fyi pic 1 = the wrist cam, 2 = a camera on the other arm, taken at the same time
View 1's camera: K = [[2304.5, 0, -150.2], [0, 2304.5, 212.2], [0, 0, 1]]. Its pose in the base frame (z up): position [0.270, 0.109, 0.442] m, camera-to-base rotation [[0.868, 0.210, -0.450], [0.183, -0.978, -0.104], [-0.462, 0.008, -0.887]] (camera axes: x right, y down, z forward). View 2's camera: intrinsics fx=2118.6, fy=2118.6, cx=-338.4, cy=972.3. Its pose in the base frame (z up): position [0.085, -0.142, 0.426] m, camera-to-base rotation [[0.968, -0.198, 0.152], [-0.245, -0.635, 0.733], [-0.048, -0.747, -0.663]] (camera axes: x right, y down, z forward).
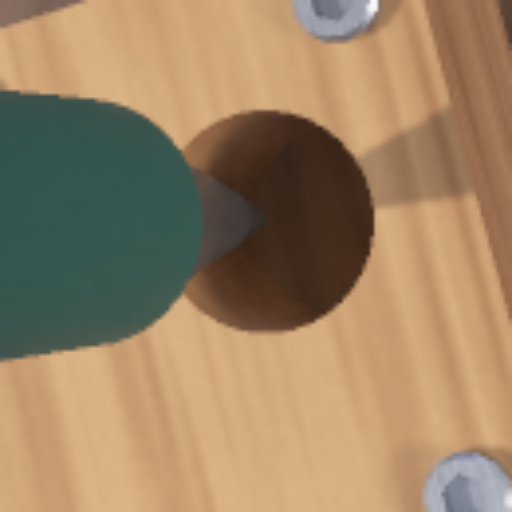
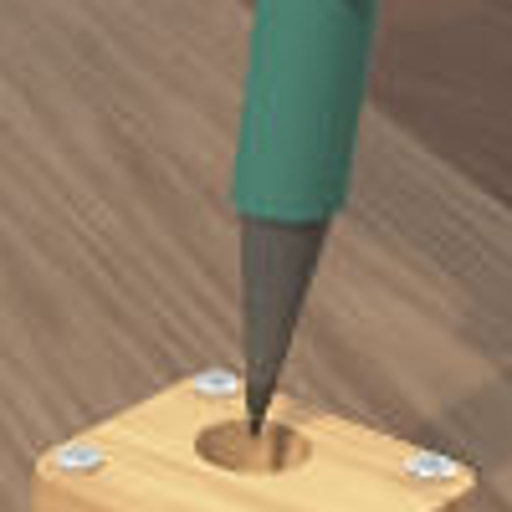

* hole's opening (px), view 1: (263, 221)
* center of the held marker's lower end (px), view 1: (256, 218)
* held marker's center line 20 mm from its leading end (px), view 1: (158, 220)
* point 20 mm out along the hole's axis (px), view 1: (166, 225)
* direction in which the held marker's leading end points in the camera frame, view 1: [0.46, -0.01, 0.89]
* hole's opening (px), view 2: (253, 446)
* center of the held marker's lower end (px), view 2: (253, 434)
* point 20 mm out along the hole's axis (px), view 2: (273, 306)
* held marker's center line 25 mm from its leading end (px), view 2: (279, 256)
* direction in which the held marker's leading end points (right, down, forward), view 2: [0.05, 0.75, 0.66]
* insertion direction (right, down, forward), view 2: [0.05, 0.75, 0.66]
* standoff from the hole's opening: 1.6 mm
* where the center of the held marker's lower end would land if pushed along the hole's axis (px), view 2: (251, 445)
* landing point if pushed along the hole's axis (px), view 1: (263, 217)
